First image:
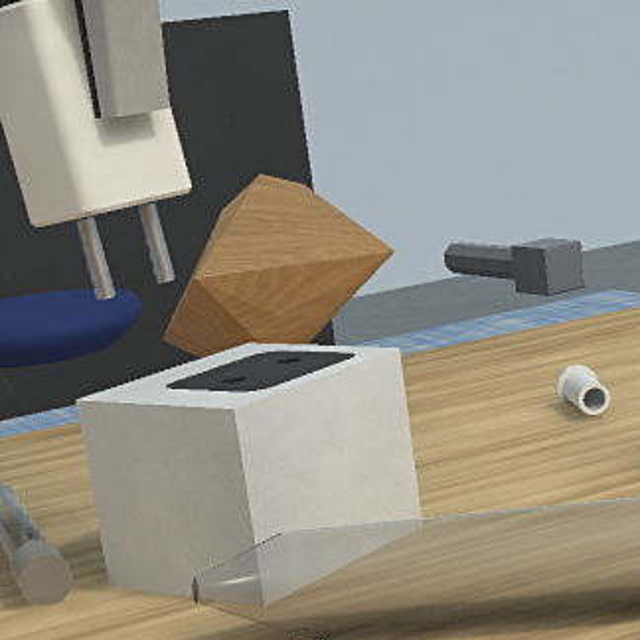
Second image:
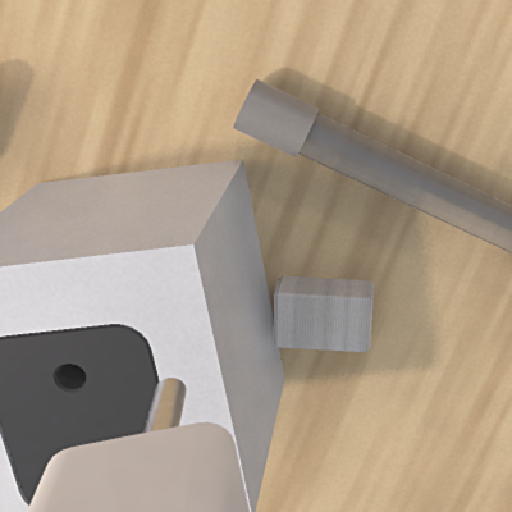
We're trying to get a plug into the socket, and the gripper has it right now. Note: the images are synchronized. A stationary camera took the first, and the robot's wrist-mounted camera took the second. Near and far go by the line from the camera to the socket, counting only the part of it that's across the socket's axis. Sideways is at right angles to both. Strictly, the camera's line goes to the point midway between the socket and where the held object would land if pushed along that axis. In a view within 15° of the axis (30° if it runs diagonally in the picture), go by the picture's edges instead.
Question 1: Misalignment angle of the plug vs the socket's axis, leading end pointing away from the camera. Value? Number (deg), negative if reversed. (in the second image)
5

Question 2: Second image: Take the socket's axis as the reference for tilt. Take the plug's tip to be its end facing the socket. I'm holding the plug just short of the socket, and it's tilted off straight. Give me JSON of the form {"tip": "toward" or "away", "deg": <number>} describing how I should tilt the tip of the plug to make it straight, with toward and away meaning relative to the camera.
{"tip": "toward", "deg": 5}

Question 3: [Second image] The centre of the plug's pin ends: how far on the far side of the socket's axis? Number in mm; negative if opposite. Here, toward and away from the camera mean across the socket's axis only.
-22.2

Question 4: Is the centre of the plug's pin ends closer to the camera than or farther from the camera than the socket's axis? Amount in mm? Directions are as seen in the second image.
22.2 mm closer

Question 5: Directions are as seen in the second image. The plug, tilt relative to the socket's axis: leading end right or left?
Left

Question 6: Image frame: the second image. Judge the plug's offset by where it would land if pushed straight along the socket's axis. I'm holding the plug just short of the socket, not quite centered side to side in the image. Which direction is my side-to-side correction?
Leftward.

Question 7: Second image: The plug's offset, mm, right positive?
16.1 mm

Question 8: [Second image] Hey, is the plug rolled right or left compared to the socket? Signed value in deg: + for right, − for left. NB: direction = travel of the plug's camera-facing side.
0
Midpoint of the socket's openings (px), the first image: (261, 370)
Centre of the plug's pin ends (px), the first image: (136, 289)
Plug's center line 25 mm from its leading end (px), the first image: (106, 182)
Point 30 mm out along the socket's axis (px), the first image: (241, 240)
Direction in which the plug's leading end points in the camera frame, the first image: [0.22, 0.95, 0.20]
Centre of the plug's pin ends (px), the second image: (184, 443)
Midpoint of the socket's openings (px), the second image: (83, 423)
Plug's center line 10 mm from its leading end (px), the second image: (175, 492)
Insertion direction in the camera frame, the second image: [0.00, -0.28, 0.96]
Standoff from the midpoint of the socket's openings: 20.3 mm
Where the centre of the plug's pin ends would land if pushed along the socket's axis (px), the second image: (215, 363)
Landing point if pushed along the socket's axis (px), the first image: (151, 375)

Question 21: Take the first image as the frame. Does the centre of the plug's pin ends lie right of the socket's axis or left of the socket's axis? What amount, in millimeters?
24.8 mm left

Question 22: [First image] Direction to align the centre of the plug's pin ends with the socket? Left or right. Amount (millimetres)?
24.8 mm right
